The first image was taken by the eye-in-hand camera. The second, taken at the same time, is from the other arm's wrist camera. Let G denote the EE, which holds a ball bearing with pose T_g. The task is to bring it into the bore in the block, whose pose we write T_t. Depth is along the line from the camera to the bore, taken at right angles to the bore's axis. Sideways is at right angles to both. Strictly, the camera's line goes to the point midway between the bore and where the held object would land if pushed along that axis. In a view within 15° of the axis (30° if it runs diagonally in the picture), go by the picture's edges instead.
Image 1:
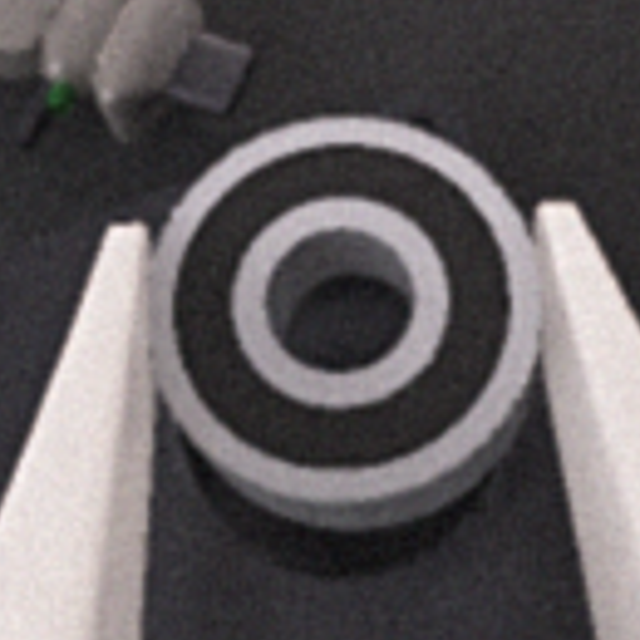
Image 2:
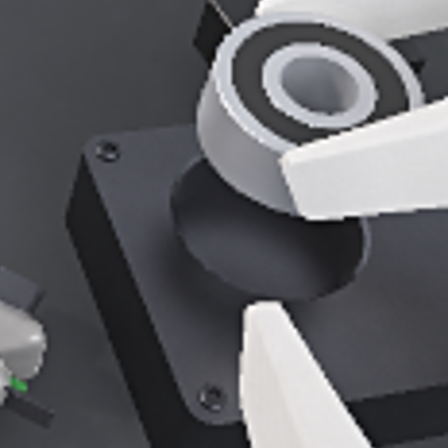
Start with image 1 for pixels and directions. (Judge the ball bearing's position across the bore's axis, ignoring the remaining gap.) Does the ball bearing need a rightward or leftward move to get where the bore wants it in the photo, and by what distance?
Leftward, 2.8 mm
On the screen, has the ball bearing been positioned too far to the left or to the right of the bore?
It has been positioned too far to the right.
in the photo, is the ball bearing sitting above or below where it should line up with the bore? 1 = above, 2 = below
1
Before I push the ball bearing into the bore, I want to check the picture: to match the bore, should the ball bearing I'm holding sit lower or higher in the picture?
lower
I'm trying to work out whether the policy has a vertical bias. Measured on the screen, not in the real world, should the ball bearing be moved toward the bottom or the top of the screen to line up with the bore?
Bottom
